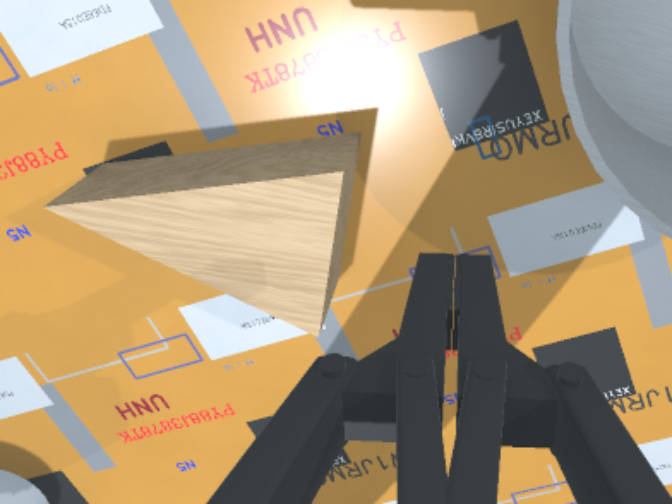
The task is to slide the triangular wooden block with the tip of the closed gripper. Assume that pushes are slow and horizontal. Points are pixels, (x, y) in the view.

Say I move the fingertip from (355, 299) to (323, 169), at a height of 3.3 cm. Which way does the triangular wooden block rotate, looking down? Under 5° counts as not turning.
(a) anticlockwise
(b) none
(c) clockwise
a
